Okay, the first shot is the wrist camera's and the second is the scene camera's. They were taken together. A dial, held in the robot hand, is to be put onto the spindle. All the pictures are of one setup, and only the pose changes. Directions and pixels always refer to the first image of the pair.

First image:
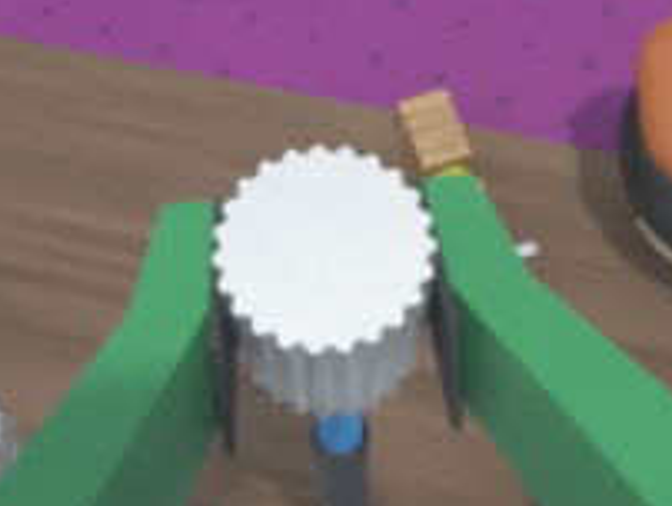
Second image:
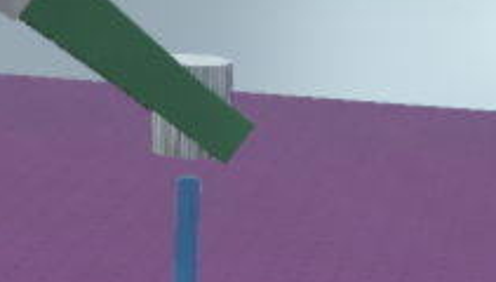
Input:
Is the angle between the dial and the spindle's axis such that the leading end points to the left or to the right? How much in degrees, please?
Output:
0°

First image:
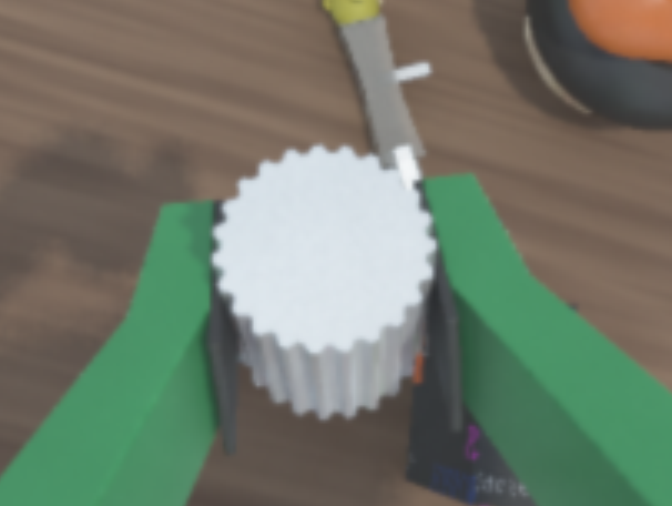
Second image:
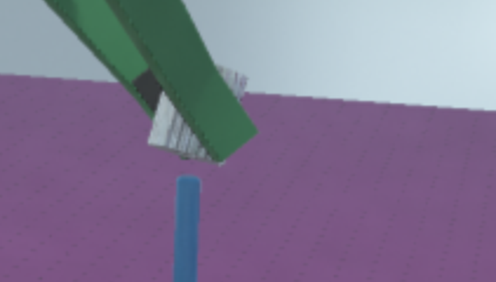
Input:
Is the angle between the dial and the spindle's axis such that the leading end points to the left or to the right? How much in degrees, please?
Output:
11° right
